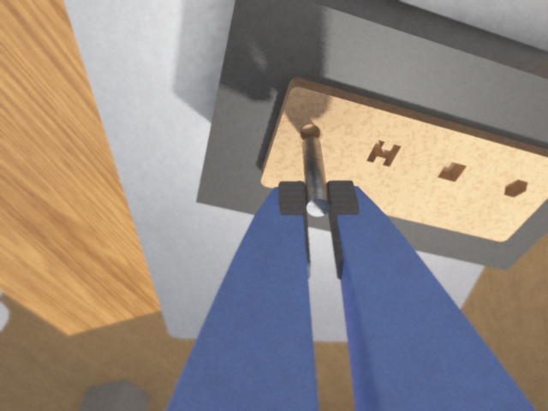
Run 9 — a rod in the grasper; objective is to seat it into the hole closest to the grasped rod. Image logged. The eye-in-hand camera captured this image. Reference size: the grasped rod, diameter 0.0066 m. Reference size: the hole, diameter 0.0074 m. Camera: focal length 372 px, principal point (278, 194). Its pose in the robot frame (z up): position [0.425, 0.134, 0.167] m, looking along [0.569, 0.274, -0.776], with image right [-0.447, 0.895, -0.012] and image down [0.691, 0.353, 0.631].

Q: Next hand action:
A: It's lined up and straight, so slide it straight in.
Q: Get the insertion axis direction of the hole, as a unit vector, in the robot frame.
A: [0.00, 0.00, -1.00]
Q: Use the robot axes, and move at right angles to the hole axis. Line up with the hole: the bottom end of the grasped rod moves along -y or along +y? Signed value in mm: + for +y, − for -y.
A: 0.0
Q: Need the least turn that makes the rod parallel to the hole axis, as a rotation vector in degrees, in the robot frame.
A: [0, 0, 0]
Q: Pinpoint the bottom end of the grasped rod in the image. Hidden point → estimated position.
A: (311, 144)
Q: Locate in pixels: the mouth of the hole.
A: (310, 134)
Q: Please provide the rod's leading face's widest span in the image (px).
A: 19
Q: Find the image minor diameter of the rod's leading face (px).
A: 16
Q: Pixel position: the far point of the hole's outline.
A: (311, 143)
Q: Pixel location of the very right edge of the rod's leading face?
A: (320, 143)
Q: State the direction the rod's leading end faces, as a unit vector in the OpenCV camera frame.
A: [0.01, -0.63, 0.78]
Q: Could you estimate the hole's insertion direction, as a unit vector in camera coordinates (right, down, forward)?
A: [0.01, -0.63, 0.78]
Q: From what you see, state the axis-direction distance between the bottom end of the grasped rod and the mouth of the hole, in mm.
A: 7.1
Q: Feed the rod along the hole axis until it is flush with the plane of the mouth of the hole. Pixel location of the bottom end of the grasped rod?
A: (310, 134)
